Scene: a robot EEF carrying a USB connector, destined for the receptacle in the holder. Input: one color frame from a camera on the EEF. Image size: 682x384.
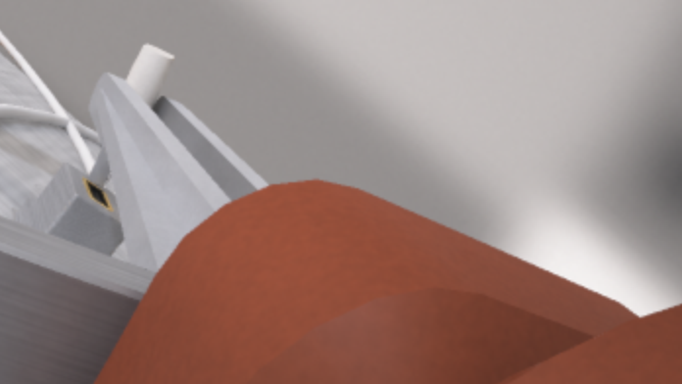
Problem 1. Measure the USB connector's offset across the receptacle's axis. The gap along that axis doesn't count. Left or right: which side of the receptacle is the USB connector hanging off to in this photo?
left
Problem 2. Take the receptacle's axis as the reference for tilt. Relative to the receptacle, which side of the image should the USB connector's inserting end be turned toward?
Left
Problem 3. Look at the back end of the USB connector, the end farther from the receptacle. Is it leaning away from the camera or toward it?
Toward it
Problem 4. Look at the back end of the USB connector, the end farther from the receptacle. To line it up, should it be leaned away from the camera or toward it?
Away
